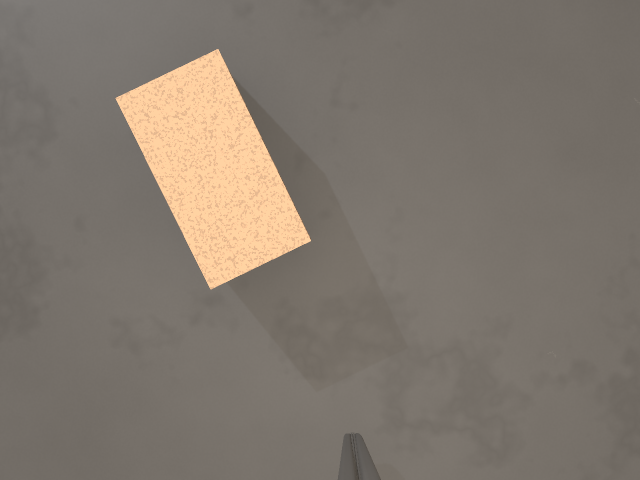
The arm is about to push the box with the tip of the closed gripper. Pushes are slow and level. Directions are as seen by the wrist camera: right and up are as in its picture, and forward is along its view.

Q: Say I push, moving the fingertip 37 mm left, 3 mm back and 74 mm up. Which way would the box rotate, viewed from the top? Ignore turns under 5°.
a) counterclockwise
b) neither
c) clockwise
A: b

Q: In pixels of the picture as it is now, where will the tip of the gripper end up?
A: (251, 236)
